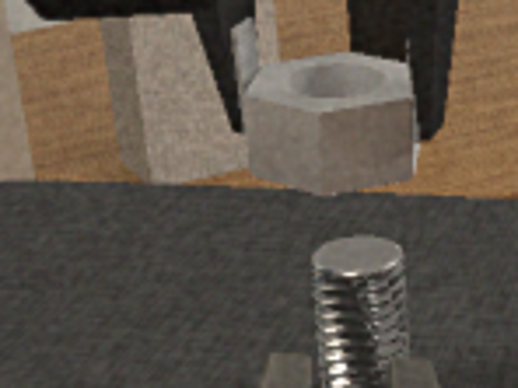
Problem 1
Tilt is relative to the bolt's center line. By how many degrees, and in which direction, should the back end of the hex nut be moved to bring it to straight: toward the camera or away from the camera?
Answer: 3°, away from the camera
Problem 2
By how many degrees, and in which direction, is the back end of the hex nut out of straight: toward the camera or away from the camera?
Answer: 3°, toward the camera
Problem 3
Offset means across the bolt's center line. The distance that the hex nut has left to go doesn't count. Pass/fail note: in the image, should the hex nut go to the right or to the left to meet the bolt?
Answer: To the right
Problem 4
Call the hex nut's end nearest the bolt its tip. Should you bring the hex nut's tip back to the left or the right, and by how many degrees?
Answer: The right, 2°
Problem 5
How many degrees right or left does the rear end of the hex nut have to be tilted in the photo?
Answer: 2° left.
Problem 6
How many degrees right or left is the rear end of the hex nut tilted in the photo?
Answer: 2° right.
